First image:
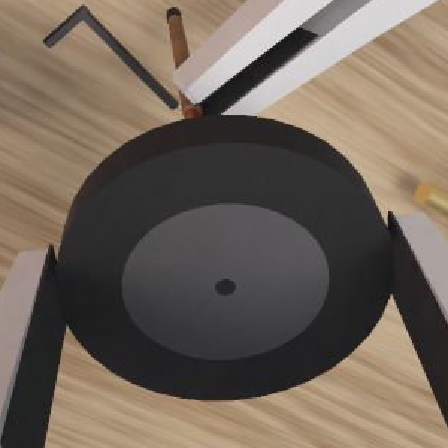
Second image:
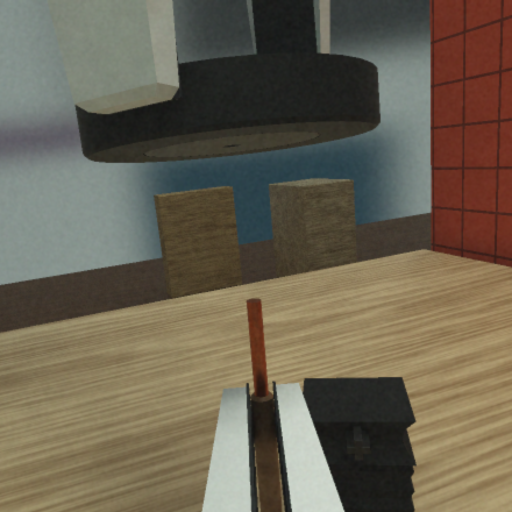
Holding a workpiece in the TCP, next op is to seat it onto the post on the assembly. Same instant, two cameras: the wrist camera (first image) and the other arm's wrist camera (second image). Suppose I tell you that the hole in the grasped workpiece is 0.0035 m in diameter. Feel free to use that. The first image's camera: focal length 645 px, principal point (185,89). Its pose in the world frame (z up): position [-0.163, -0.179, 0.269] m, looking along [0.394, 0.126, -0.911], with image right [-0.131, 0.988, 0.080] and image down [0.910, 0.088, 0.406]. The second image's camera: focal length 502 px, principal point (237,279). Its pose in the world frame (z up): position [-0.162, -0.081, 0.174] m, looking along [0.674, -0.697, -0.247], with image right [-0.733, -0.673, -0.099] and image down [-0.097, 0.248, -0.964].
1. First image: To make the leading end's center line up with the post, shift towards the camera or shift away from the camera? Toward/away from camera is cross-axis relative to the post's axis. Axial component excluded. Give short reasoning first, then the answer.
The first image: leading end at (221,249), post at (200,155)
The second image: leading end at (231,145), post at (253,300)
Let g be the gap along the axis, d the offset away from the first image's camera, and s the offset to the right in the first image
s ≈ 0.5 mm
In the first image it looks 17.2 mm out along the axis: 0.5 g + 0.87 d = 17.2
In the second image it looks 30.5 mm out along the axis: 0.96 g + 0.12 d - 0.26 s = 30.5
Solving: g = 31.7 mm, d = 1.5 mm
So: towards
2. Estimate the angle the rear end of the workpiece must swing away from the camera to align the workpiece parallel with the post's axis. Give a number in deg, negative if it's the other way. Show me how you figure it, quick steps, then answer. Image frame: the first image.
If it were straight, the workpiece would be seen about 38° from end-on
It's seen about 41° from end-on
Its rear end leans 41 - 38 = 3° away from the camera, so its leading end points towards the camera
So: -3
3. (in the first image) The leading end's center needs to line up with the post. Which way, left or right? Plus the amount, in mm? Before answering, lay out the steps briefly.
Leading end at (221,249), post at (200,155)
Gap along the axis ≈ 31.8 mm
Pushed straight on, it lands at (203,160)
Its miss has a component of 2.3 px right
Scale that way ≈ 4.46 px/mm
Offset = 2.3 / 4.46 = 0.5 mm
So: left, 0.5 mm
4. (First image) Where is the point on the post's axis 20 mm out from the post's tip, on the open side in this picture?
(210,205)
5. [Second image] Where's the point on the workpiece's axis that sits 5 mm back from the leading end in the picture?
(229,119)
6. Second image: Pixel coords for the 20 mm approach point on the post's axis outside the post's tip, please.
(245,205)
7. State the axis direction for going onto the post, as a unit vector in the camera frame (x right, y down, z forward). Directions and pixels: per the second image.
[0.09, 0.97, 0.25]
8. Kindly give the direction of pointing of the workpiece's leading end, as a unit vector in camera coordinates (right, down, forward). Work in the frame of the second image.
[0.11, 0.98, 0.17]
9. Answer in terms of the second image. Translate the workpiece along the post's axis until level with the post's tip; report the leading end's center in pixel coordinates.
(245,300)
